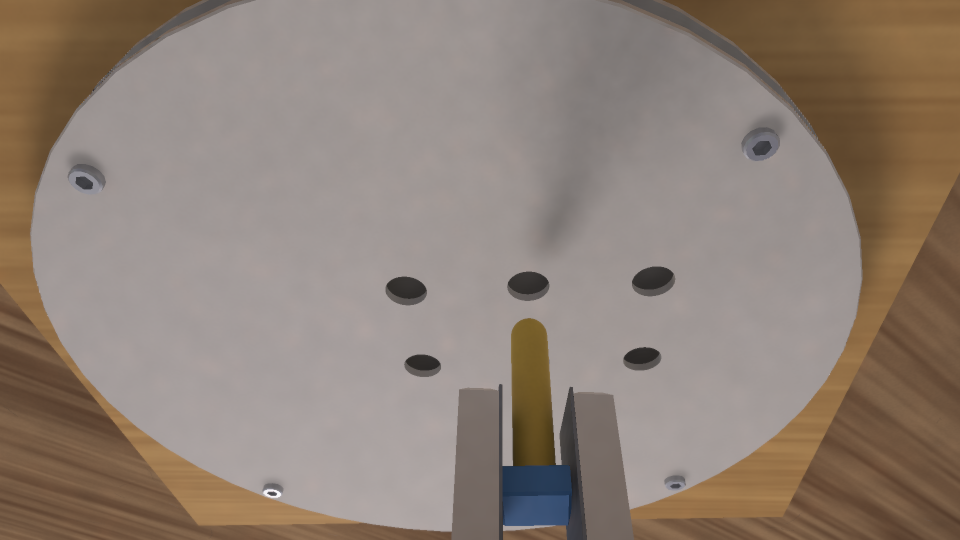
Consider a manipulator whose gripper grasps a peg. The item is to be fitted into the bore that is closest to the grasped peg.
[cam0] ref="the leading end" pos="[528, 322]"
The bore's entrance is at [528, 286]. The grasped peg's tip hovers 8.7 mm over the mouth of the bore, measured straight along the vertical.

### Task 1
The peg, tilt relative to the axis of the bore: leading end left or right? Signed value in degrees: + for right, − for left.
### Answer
0
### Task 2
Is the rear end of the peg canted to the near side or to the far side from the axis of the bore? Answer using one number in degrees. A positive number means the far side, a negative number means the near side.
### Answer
0
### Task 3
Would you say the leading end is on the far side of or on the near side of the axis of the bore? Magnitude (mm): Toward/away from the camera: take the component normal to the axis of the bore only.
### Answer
far side, 2.4 mm
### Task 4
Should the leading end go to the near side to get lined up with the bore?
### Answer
yes
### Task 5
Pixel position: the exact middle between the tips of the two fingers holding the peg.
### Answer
[532, 410]
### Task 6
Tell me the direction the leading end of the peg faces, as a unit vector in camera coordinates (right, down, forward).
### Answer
[0.02, -0.70, 0.71]
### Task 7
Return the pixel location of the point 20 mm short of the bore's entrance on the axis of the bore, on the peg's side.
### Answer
[531, 356]
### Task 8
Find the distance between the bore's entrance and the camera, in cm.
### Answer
15.3 cm
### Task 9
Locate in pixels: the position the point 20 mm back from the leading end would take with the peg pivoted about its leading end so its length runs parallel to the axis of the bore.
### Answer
[531, 399]
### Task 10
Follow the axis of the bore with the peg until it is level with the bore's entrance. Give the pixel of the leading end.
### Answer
[527, 293]
